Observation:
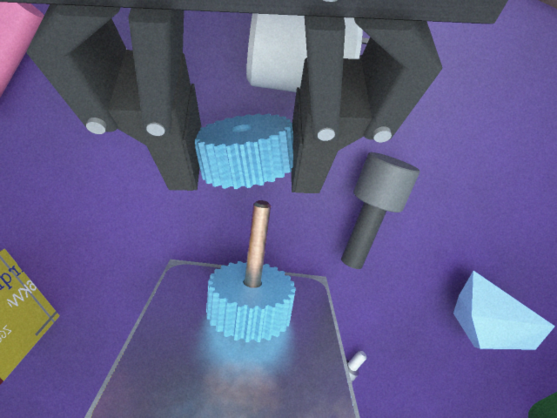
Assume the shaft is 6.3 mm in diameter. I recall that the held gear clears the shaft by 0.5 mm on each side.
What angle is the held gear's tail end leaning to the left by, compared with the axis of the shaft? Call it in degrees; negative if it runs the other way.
14
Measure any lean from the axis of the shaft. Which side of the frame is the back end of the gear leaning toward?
Left
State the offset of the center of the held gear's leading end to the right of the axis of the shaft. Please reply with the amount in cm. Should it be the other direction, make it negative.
-0.6
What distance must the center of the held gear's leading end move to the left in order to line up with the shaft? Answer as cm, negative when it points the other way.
-0.6
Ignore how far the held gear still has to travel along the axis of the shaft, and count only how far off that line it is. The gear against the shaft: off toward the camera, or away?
away
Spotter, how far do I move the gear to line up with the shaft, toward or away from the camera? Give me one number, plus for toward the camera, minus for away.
+4 mm
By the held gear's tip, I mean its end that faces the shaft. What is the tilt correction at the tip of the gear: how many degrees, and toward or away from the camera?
8° toward the camera
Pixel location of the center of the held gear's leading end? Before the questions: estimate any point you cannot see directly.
(248, 167)
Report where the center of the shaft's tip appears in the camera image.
(262, 202)
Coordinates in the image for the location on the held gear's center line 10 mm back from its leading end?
(244, 140)
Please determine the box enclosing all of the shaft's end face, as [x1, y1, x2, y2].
[256, 200, 268, 204]
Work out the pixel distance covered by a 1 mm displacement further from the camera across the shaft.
1.0
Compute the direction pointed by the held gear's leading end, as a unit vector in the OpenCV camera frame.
[0.12, 0.87, 0.48]
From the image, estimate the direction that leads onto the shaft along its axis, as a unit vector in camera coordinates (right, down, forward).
[-0.13, 0.93, 0.35]
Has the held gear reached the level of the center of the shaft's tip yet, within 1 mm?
no
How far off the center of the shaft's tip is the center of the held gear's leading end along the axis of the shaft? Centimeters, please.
1.1 cm
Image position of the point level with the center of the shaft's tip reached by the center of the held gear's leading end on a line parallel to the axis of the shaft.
(245, 196)
